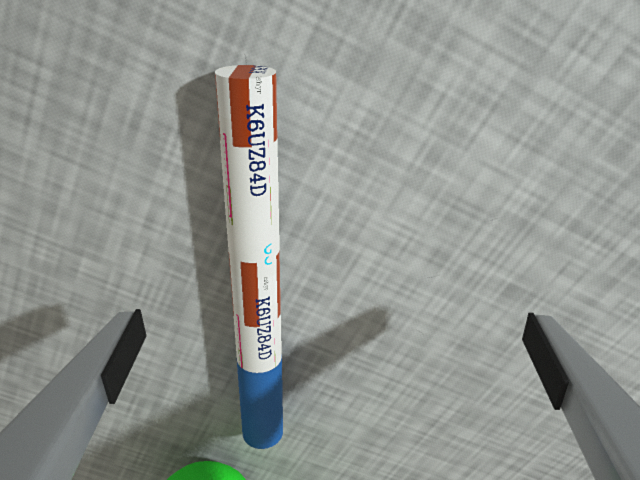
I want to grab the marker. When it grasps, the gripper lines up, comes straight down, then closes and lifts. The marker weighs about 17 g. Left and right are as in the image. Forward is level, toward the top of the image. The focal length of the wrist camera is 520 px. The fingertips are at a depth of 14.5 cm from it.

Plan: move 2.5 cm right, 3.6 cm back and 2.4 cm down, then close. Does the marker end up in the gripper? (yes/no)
no

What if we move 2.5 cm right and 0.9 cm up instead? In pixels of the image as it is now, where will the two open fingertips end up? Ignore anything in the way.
(225, 345) and (630, 349)
